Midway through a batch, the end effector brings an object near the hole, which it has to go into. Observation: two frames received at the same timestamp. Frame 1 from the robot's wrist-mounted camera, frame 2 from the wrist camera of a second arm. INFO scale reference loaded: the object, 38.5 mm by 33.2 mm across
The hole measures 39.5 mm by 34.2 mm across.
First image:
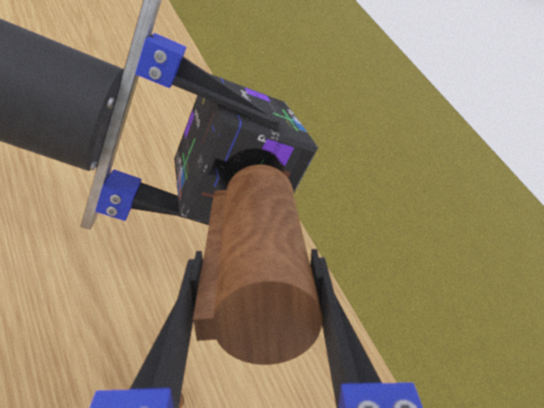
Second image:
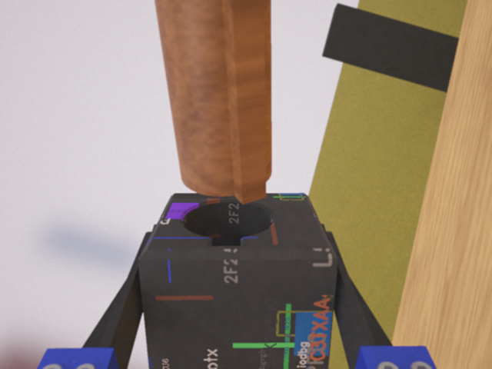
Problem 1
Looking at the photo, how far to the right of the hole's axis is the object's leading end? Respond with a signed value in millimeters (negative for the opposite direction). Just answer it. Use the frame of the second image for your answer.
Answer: -0.3
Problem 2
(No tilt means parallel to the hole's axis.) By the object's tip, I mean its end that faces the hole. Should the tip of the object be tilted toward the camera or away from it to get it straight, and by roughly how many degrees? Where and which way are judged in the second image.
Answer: Toward the camera, 13°
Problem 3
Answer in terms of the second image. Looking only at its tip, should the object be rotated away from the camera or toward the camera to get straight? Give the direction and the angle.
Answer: Toward the camera, 13°
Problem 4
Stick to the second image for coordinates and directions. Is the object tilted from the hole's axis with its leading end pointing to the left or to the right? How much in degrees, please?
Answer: Right, 3 degrees
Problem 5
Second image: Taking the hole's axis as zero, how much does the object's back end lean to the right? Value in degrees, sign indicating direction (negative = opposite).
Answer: -3
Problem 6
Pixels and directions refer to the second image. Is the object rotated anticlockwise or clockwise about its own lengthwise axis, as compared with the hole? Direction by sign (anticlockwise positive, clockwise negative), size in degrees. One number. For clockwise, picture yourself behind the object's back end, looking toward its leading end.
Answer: 26
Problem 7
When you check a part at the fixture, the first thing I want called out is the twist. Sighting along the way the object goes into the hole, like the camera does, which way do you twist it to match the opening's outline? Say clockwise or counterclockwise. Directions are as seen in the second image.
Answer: clockwise
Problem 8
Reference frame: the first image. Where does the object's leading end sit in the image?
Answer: (259, 196)
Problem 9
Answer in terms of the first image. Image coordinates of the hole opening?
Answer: (252, 178)
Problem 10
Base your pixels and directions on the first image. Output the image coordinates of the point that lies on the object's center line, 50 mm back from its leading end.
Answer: (263, 252)
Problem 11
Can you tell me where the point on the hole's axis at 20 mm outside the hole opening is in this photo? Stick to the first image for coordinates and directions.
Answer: (260, 198)
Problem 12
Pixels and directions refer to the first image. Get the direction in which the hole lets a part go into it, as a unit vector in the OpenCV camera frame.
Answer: [-0.24, -0.54, 0.81]
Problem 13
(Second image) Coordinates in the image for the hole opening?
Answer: (228, 216)
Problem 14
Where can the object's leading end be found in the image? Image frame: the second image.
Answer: (226, 171)
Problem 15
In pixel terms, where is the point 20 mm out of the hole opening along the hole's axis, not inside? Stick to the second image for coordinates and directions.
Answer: (227, 165)
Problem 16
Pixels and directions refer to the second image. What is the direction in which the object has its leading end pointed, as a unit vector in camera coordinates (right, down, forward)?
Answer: [0.04, 0.86, 0.52]
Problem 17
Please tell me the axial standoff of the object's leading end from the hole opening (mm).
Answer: 18.0 mm
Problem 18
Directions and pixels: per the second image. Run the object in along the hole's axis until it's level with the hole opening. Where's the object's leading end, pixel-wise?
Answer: (227, 216)
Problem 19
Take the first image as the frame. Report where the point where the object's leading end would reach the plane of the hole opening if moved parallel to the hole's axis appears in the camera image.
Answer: (252, 177)
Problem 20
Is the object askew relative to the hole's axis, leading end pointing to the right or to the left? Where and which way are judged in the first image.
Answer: Right
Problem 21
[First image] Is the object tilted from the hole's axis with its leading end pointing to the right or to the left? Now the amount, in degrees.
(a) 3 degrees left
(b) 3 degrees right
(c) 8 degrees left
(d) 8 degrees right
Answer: d
